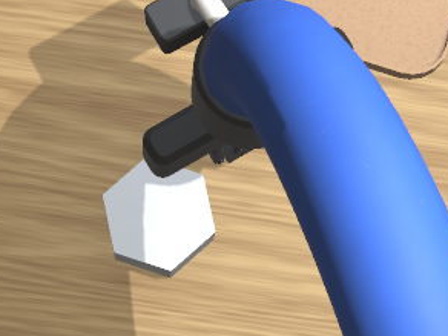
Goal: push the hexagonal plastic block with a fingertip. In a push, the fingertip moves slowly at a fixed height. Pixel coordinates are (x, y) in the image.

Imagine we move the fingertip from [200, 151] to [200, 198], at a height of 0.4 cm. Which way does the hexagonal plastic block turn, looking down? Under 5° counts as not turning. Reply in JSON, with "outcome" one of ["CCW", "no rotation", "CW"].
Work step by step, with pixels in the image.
In the image, it goes mostly down.
The center of mass is at [158, 217].
The push's line passes right of the center of mass.
Pushing down, right of the center of mass, turns it clockwise.
Answer: {"outcome": "CW"}
